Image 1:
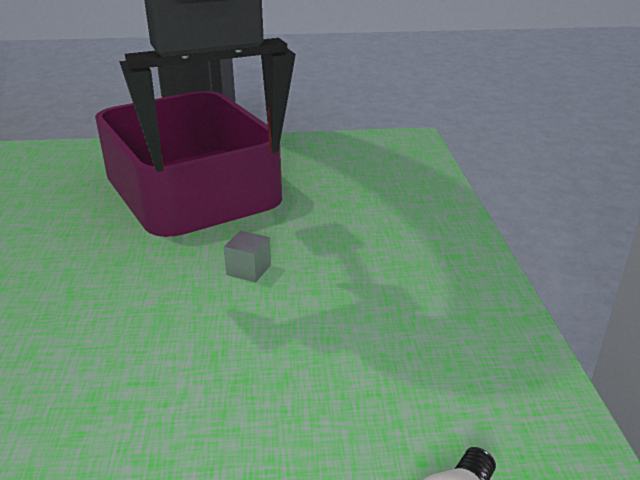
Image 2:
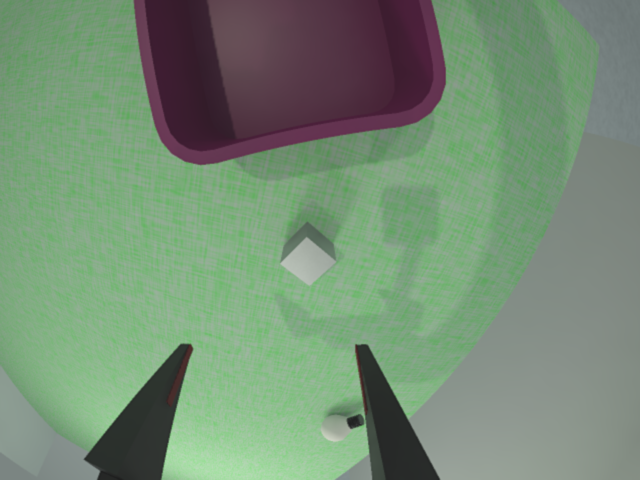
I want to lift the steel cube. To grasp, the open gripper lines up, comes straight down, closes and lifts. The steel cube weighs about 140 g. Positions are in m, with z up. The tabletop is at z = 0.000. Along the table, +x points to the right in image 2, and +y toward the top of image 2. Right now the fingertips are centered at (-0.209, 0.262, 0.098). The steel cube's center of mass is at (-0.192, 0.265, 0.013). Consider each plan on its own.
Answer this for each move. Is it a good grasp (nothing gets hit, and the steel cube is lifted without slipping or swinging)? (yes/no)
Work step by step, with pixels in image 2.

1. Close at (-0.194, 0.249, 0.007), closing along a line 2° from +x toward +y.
Open fingertips: (257, 270) and (358, 266)
Their height above the table: 0.007 m
Way in: clear.
The fingers overlap it by 0.019 m from their tips.
They meet a corner or a slope.
That's too steep for friction to hold.
Answer: no

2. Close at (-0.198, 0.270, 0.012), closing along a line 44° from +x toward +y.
Open fingertips: (264, 277) and (341, 209)
Their height above the table: 0.012 m
Way in: clear.
The fingers overlap it by 0.014 m from their tips.
Width at the pads: 0.025 m
Once gripped, the pads press on it head-on.
Weight: about 140 g
Center of mass: (308, 253), 0.008 m horizontally from the middle of where it's gripped
The pads can hold that.
Answer: yes
